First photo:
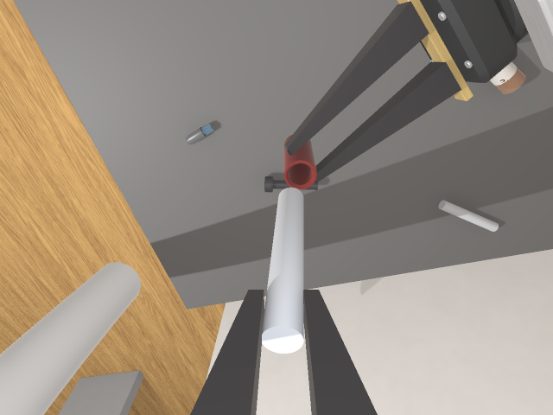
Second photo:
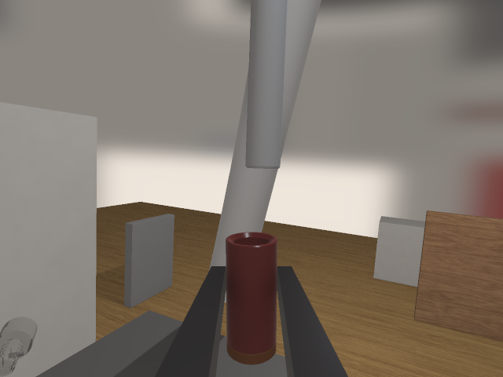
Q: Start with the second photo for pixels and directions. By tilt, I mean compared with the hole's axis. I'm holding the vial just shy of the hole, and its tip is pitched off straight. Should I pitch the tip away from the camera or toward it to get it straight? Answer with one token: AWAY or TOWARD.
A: AWAY

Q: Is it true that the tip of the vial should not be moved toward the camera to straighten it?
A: Yes

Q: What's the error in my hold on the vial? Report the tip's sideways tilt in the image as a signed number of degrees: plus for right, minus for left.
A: -2.0°

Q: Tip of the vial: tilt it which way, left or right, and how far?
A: 2.0° to the right

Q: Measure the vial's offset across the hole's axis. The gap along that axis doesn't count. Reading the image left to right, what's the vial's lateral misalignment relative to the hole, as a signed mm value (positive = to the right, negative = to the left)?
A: +5 mm

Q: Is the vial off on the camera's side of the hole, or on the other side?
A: the other side

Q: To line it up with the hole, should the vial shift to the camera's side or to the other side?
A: the camera's side
